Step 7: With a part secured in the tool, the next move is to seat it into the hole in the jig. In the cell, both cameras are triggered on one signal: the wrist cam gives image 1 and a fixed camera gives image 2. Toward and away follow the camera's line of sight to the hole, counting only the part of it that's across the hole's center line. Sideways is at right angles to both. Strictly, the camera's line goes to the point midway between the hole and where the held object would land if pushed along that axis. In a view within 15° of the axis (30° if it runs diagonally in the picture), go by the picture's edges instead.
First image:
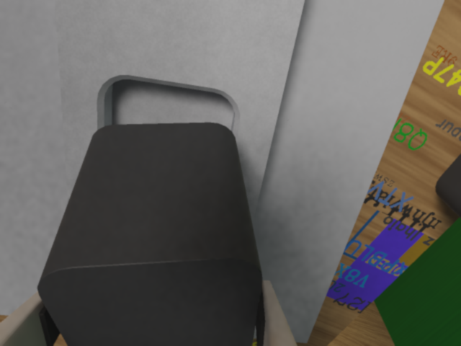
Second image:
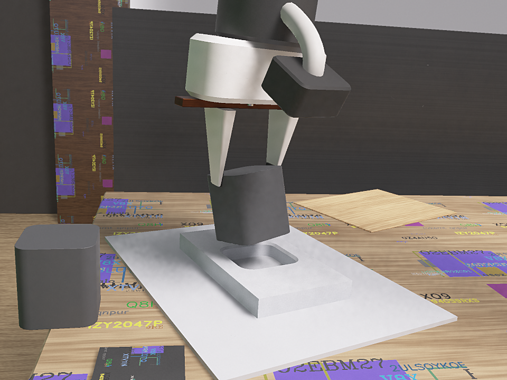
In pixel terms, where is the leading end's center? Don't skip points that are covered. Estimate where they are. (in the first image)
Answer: (168,180)

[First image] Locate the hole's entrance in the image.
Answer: (166,148)

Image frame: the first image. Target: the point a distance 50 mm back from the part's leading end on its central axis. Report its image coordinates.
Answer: (161,305)

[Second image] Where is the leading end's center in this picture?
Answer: (253,235)

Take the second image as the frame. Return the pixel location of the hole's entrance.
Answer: (258,254)

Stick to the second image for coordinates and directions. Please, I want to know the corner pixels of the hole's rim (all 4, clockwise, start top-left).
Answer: (218,248), (269,241), (300,261), (246,270)

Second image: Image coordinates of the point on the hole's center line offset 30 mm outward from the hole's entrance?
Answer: (260,219)

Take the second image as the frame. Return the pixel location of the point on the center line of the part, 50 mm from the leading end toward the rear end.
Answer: (244,175)

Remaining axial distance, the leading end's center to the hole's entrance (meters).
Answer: 0.0151 m

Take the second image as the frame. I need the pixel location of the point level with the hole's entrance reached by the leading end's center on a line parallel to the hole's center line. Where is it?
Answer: (252,252)

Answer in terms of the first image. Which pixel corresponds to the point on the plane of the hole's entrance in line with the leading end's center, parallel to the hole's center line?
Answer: (173,162)

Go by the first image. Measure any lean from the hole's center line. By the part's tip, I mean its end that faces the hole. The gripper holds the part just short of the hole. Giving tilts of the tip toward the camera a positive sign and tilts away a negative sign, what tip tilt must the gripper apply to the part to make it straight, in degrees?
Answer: -9.1°

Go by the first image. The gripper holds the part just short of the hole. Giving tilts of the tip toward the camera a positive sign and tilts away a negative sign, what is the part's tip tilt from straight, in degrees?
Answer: +9.1°

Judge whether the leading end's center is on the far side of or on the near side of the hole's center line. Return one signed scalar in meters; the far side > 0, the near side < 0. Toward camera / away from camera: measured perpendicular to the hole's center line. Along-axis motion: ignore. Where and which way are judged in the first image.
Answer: 0.0046

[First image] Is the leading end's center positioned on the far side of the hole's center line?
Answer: yes

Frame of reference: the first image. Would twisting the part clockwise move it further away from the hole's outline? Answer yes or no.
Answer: No

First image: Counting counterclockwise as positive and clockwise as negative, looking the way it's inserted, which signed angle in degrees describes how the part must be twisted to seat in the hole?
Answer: -7.9°

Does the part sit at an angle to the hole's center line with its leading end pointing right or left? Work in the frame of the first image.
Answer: left

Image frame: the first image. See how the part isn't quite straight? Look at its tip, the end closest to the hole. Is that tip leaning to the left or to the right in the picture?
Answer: Left

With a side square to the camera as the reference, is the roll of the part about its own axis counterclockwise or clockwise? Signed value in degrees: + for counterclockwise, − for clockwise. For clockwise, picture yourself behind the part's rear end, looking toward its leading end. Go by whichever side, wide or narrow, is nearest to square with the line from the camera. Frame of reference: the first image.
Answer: 6.9
